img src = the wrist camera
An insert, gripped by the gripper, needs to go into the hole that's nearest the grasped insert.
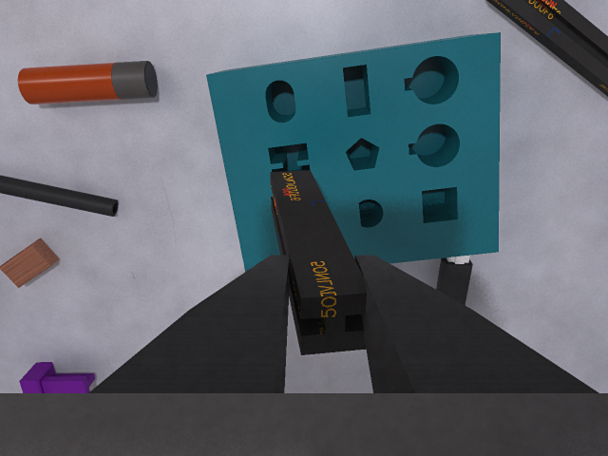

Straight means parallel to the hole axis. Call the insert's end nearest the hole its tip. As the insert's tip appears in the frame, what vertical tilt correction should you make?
Tip tilted down

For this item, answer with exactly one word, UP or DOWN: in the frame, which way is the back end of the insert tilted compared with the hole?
DOWN

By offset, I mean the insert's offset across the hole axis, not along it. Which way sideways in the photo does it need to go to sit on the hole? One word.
left

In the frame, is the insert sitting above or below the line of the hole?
Below

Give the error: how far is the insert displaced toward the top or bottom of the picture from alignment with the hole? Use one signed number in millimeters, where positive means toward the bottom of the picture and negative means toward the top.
+2 mm

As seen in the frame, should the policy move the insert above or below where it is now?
Above

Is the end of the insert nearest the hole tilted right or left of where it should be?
left

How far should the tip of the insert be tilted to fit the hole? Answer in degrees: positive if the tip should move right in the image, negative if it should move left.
+10°

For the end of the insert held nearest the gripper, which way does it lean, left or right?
right

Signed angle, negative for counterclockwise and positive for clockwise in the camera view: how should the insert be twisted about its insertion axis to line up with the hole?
-8°

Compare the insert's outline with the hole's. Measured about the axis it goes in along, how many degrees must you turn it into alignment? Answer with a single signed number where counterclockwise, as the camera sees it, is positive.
+8 degrees
